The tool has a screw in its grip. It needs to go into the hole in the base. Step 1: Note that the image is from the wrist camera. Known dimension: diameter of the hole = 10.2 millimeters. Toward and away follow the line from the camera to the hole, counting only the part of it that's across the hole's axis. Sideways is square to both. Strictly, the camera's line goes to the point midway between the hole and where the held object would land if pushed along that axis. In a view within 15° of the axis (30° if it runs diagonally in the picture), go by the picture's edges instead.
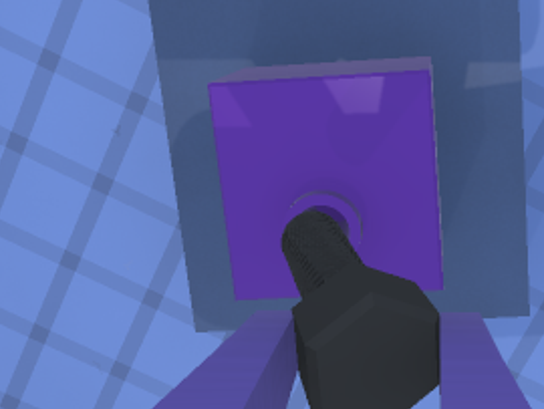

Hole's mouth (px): (321, 232)
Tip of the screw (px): (310, 238)
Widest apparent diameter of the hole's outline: 57 px
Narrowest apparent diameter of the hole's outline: 53 px
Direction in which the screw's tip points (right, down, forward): [-0.33, -0.24, 0.91]
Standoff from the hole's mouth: 11.3 mm
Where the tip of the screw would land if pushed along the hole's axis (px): (321, 216)
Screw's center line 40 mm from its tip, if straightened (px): (246, 366)

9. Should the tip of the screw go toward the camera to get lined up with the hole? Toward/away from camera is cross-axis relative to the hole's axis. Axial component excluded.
No

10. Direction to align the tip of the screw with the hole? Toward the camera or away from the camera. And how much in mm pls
Away, 2.8 mm

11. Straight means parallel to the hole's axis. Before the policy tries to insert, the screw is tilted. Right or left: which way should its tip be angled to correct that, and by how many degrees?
Right, 20 degrees

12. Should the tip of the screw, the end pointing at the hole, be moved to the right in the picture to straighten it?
Yes
